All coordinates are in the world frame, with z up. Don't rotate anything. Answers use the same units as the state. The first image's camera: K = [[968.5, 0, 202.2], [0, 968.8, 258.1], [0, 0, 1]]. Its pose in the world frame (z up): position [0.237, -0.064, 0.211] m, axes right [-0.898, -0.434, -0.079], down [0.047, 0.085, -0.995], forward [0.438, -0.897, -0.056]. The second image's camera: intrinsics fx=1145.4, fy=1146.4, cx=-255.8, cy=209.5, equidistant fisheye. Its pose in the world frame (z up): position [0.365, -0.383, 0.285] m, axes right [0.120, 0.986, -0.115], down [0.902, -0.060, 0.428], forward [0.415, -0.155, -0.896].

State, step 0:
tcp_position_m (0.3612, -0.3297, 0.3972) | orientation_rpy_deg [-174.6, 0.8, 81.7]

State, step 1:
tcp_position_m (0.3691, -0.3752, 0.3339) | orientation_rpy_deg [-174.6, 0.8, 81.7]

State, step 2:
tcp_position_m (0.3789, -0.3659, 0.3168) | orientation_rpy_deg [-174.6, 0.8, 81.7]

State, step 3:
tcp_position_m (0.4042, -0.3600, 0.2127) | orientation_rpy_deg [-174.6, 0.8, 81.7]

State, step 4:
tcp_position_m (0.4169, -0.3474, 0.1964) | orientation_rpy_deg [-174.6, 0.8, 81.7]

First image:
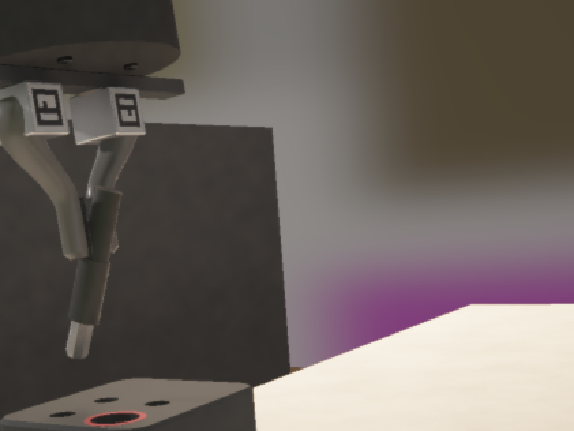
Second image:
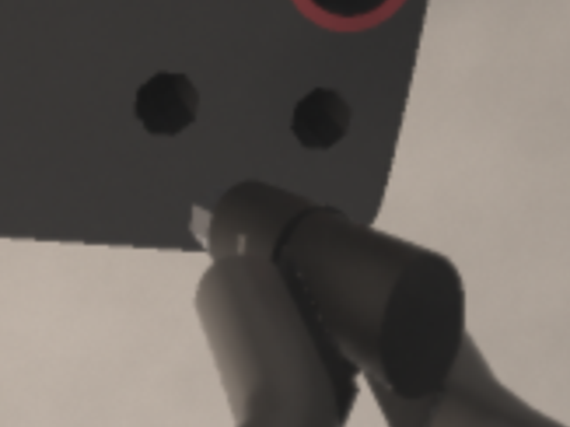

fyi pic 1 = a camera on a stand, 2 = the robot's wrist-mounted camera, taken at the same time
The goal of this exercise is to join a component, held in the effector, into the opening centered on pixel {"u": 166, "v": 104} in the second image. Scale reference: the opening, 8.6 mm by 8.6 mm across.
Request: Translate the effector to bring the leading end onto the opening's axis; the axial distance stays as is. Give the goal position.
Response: (0.4081, -0.3505, 0.1964)
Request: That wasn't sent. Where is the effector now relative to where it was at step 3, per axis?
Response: (0.0127, 0.0126, -0.0163)
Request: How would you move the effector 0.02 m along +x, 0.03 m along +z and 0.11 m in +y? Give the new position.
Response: (0.4369, -0.2374, 0.2264)
